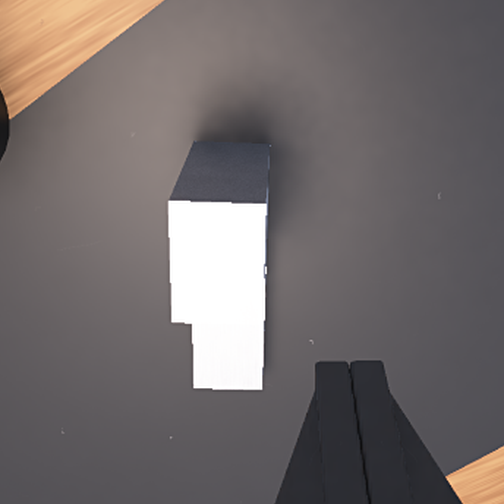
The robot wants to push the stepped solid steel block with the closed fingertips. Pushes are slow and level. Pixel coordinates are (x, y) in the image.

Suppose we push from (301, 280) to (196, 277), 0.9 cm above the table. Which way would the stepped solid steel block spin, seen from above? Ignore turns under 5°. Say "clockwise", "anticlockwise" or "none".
clockwise
